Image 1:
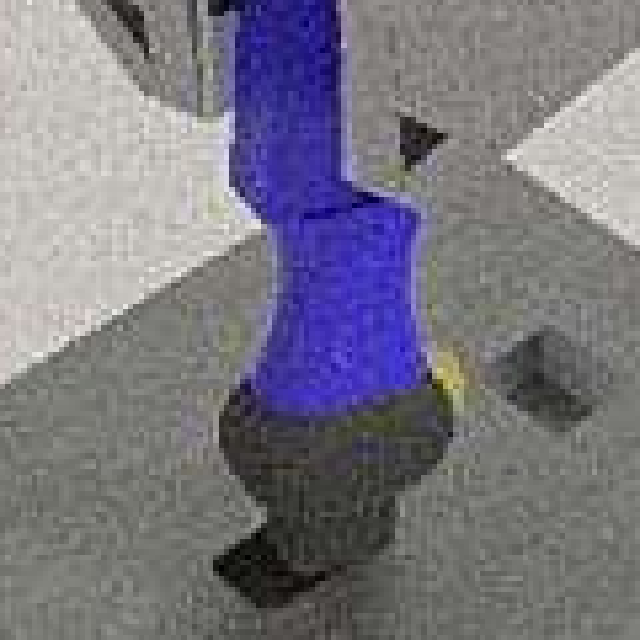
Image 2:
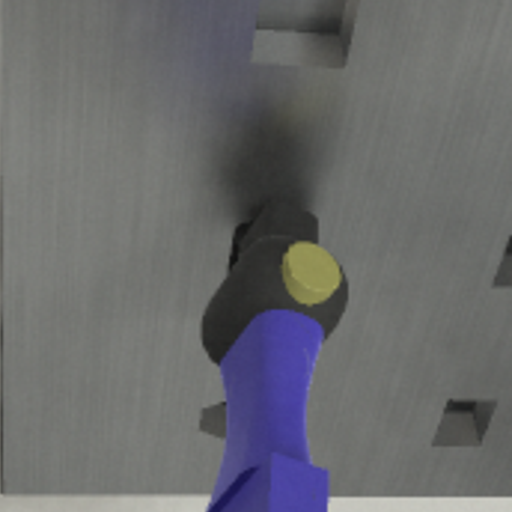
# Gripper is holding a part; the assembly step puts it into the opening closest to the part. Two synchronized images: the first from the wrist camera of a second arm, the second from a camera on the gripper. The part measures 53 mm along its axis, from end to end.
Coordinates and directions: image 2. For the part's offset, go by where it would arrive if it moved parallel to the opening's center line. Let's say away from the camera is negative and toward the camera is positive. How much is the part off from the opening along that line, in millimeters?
+3.4 mm

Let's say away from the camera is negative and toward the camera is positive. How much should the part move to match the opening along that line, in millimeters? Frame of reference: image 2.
-3.4 mm

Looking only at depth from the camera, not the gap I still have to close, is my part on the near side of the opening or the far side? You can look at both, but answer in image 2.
It's on the near side.

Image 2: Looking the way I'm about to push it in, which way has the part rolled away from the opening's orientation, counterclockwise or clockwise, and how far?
Clockwise, 19°.

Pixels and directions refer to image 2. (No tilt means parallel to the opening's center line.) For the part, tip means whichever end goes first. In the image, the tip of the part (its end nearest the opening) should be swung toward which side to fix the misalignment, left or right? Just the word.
left

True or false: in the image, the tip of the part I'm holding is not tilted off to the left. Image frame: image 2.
True

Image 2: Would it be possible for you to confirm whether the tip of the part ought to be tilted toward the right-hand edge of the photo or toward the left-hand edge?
It ought to be tilted toward the left-hand edge.

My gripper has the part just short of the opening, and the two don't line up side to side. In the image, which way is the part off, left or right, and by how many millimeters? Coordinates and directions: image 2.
Right, 1.8 mm

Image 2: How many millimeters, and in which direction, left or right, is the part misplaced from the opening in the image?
1.8 mm, right

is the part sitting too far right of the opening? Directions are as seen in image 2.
yes
